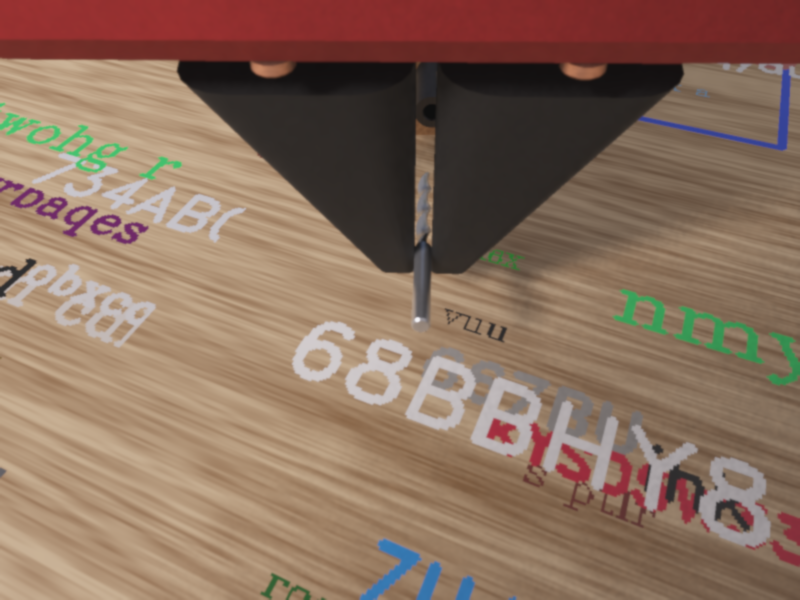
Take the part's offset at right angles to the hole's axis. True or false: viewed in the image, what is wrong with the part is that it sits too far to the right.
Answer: False
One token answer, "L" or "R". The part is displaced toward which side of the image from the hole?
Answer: L
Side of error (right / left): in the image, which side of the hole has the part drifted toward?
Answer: Left
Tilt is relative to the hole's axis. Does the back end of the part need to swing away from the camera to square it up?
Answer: Yes
